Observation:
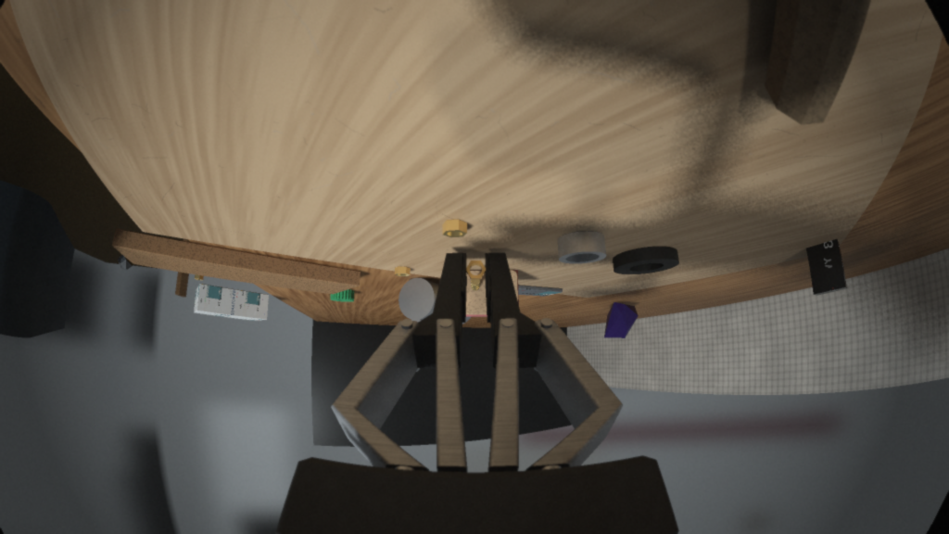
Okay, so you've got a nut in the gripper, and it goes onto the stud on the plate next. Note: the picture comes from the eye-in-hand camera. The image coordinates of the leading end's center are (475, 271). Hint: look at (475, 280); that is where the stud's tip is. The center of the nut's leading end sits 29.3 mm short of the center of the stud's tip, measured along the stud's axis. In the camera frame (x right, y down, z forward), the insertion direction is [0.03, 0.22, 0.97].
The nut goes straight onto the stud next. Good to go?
Yes. It's lined up and straight, so slide it straight on.
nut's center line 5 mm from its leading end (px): (475, 269)
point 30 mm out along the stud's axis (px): (475, 270)
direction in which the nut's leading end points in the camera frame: [0.03, 0.22, 0.97]
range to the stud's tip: 21.3 cm
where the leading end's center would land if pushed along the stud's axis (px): (475, 280)
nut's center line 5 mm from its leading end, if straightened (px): (475, 269)
